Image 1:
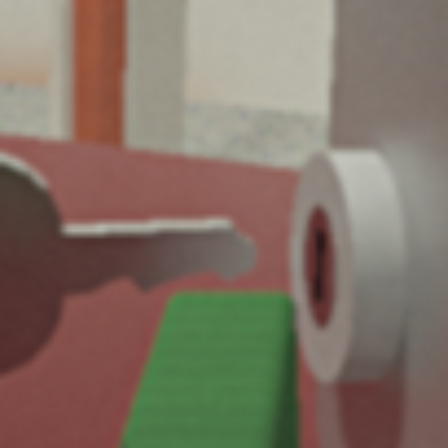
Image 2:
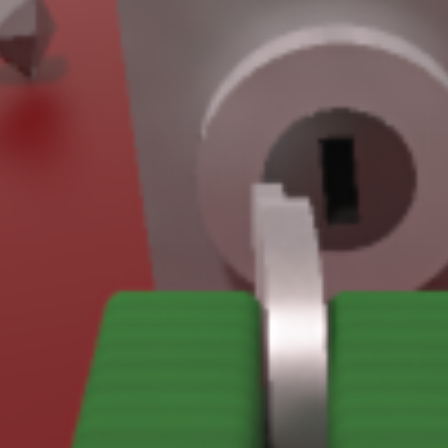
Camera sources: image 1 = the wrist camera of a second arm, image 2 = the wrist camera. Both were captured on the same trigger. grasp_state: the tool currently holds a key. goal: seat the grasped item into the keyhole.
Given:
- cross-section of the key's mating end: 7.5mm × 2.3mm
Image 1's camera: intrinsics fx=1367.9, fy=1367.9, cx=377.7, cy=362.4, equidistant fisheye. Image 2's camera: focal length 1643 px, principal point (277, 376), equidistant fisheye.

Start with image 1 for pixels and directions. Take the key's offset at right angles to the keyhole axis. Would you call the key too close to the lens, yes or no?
No
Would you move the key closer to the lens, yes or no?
Yes
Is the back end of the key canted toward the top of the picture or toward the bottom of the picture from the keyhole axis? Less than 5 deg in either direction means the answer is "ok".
ok
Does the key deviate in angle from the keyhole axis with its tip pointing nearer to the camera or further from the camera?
further
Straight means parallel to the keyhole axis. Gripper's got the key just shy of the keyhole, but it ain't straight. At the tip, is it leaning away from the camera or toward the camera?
Away
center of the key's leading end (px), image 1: (253, 254)
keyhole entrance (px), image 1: (319, 266)
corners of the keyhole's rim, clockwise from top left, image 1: (317, 226), (325, 233), (321, 307), (314, 299)
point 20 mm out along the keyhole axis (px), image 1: (137, 273)
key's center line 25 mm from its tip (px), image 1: (30, 264)
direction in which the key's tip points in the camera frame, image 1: [0.93, -0.07, 0.36]
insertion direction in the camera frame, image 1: [0.95, -0.05, 0.31]
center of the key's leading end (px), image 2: (266, 212)
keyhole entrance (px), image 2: (339, 180)
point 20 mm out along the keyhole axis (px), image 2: (345, 275)
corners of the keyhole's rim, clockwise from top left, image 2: (318, 138), (353, 135), (360, 222), (326, 225)
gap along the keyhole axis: 6 mm
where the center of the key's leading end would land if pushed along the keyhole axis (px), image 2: (267, 187)
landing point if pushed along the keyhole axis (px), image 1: (304, 252)
